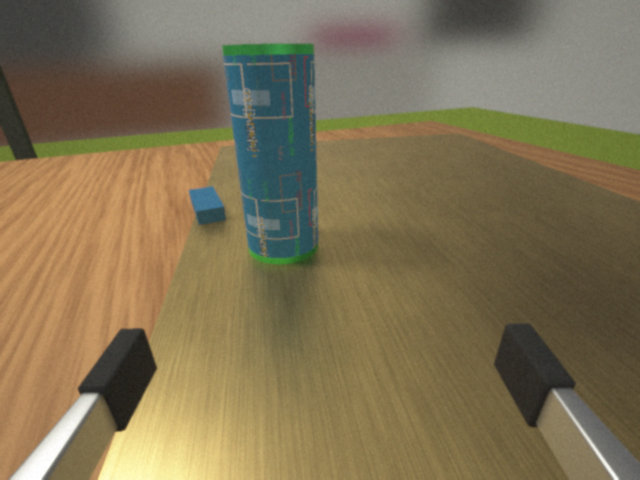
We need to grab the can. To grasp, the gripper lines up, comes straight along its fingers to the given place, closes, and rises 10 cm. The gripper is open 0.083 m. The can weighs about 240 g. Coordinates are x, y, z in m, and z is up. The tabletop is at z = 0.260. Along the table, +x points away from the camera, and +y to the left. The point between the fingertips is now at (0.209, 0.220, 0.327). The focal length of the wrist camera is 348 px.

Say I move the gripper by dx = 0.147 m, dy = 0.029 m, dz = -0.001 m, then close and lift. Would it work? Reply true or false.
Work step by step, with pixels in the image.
Open fingertips: (207, 172) and (342, 170)
Their height above the table: 0.066 m
Way in: clear.
The fingers overlap it by 0.003 m from their tips.
They only catch its edge, so the first finger pushes it aside.
Answer: false
